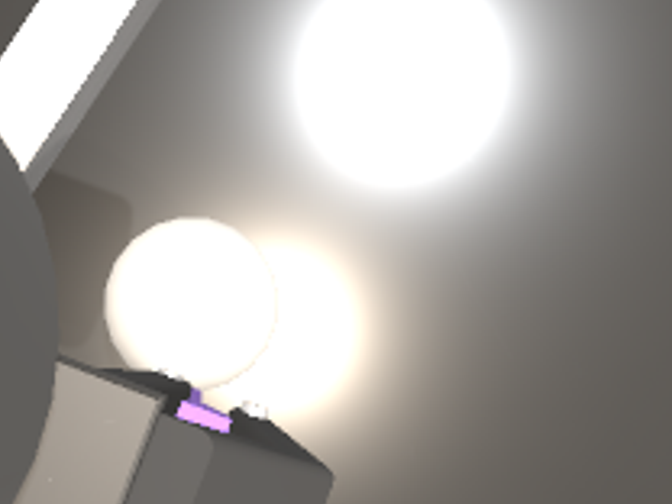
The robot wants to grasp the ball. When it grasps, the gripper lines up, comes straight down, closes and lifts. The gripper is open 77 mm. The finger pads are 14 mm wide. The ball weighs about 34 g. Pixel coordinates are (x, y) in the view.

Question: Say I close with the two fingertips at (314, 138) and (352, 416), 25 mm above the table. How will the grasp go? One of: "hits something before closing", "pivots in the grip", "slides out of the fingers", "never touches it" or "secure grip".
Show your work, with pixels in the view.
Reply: Way in: clear.
Between the pads: nothing. They close 8 mm to the side of it.
Answer: never touches it
